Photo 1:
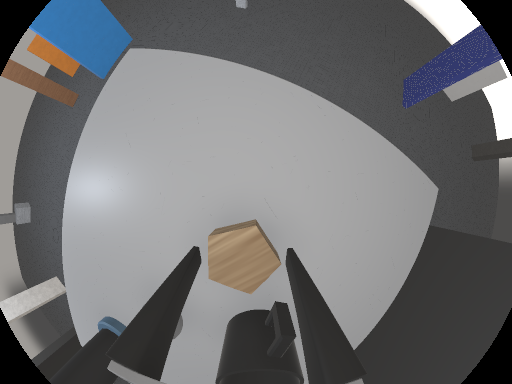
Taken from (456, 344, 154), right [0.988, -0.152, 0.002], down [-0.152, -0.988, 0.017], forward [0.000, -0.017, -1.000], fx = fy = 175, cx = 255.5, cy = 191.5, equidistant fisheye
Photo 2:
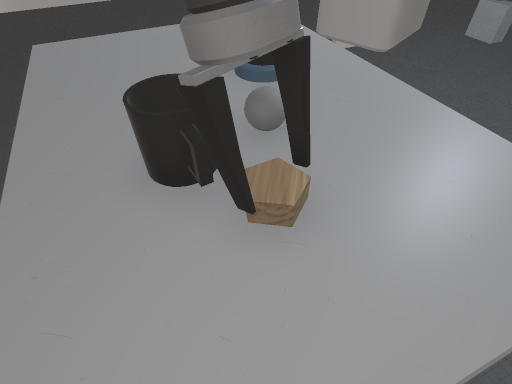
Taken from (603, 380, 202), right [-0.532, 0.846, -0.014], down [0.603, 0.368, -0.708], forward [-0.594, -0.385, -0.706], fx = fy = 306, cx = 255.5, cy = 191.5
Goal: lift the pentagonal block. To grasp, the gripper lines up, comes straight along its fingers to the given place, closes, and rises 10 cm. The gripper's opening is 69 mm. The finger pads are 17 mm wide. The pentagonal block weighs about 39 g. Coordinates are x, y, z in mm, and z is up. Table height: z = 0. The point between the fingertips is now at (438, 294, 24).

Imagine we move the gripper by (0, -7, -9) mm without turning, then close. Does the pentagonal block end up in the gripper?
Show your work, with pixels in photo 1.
Open fingertips: (205, 258) and (285, 259)
Their height above the table: 15 mm
Way in: clear.
The fingers overlap it by 15 mm from their tips.
Width at the pads: 58 mm
Once gripped, the pads press on it head-on.
Weight: about 39 g
Center of mass: (241, 255)
The pads can hold that.
Answer: Yes.

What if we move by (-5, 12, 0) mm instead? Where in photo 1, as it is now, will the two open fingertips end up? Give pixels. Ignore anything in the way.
(191, 240) and (278, 242)

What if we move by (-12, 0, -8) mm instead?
(190, 251) and (271, 254)

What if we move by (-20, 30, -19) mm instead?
(181, 217) and (256, 219)

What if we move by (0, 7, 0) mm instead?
(198, 246) and (285, 247)

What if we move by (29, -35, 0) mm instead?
(242, 287) and (321, 283)

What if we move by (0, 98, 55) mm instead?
(146, 108) and (275, 97)
